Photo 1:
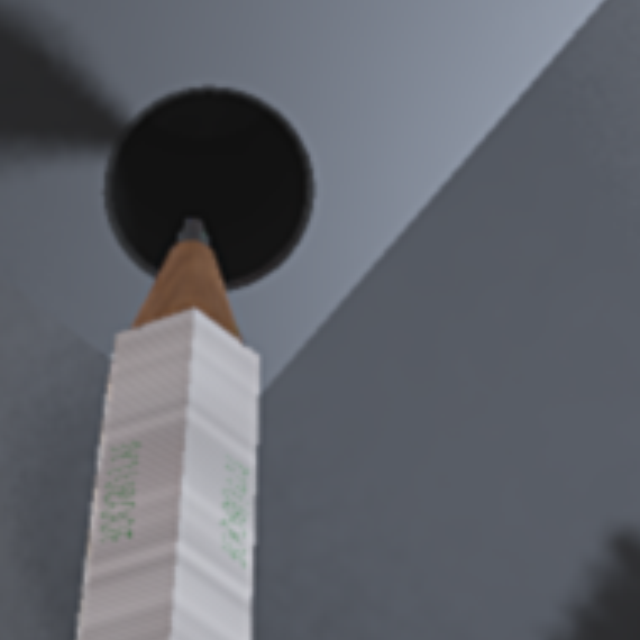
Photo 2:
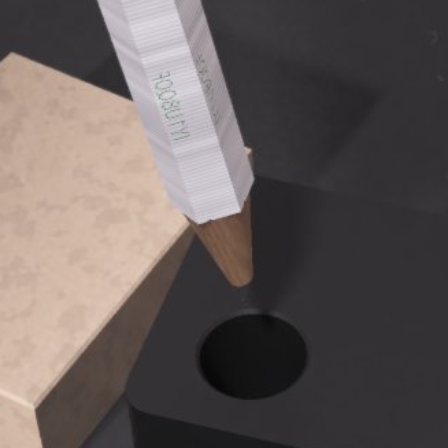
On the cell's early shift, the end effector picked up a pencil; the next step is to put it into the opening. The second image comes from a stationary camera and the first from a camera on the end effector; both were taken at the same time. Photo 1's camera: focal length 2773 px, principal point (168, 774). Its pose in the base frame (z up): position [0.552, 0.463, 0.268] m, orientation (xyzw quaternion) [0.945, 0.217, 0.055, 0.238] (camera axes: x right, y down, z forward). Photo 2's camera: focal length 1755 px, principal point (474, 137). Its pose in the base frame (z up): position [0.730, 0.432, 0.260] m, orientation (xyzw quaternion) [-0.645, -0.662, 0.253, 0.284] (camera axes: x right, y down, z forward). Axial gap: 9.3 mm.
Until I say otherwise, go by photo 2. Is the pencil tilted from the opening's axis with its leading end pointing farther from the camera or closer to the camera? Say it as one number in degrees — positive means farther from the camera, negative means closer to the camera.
0

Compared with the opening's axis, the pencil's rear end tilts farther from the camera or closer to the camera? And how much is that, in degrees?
0°

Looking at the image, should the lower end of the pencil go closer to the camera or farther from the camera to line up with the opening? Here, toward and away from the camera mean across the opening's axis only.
Closer

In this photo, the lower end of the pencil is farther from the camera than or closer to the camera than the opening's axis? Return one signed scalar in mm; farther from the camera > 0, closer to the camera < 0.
+1

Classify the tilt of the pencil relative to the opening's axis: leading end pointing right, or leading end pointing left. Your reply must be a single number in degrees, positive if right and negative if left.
+9

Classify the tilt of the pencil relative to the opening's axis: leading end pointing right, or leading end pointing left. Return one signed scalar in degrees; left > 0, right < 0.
-9
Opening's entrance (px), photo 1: (209, 191)
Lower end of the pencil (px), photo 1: (194, 225)
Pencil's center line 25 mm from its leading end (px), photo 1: (180, 397)
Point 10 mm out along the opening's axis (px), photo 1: (210, 232)
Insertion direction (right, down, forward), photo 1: [0.00, -0.47, 0.88]
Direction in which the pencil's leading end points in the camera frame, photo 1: [0.04, -0.60, 0.80]
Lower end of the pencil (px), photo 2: (249, 303)
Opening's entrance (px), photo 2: (253, 353)
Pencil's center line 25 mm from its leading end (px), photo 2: (208, 180)
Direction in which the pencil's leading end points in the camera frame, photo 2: [0.11, 0.68, 0.73]
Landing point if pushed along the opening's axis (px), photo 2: (252, 346)
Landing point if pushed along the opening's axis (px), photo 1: (193, 187)

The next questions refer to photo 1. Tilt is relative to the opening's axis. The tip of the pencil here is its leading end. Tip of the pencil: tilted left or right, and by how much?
Right by 3°

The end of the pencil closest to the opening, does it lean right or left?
It leans right.
